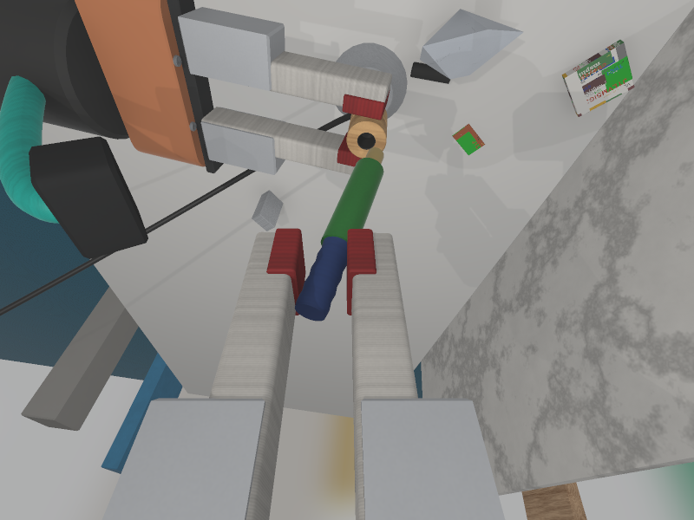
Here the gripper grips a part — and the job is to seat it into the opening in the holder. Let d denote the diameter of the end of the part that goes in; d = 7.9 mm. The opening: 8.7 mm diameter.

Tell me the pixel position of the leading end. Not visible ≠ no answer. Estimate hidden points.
(375, 154)
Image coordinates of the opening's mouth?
(366, 141)
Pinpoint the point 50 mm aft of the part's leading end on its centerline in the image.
(343, 232)
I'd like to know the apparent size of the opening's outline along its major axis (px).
17 px
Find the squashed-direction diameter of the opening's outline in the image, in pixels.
16 px
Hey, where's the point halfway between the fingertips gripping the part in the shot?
(325, 252)
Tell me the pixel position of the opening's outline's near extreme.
(367, 133)
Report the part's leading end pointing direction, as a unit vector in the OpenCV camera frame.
[0.30, -0.77, 0.56]
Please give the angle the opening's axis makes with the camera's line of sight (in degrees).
28 degrees
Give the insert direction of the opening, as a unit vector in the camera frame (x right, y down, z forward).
[0.10, -0.74, 0.67]
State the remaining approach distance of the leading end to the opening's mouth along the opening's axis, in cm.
1.7 cm
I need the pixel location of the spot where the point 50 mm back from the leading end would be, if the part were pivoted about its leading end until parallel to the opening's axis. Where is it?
(370, 226)
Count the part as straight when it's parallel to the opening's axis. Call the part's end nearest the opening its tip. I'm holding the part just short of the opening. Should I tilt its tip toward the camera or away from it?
Away from the camera.
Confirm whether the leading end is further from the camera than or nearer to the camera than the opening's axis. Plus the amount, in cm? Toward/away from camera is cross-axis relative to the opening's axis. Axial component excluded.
Nearer, 0.3 cm
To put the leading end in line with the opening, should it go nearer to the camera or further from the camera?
Further
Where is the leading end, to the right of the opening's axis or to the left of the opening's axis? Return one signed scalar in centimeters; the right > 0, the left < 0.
+0.5
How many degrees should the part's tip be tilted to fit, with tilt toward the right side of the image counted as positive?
-11°
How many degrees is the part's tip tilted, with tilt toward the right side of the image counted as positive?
11°
